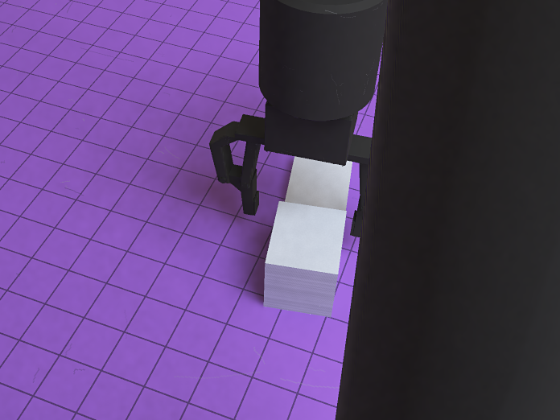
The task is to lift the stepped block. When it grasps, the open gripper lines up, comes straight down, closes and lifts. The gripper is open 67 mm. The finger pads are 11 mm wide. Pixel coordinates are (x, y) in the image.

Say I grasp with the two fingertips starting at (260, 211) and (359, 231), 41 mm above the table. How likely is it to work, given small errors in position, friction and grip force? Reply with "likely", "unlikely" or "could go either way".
likely
